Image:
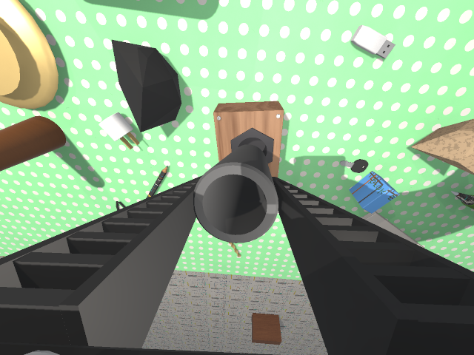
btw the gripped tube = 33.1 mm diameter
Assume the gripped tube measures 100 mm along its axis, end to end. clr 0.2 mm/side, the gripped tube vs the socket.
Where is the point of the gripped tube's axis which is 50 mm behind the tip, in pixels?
(243, 175)
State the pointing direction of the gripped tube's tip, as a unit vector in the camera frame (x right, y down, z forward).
[0.11, -0.24, 0.97]
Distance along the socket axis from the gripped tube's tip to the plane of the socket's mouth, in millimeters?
Hard to tell at this size: probably 31 to 53 mm. A closer look would settle it.
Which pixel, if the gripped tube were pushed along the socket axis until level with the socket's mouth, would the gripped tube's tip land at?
(247, 143)
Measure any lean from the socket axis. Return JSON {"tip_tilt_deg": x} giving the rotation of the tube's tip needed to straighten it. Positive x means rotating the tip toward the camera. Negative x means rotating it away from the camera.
{"tip_tilt_deg": 21}
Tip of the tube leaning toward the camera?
No
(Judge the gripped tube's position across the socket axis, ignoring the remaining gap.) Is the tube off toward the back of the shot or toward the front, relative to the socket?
Toward the front
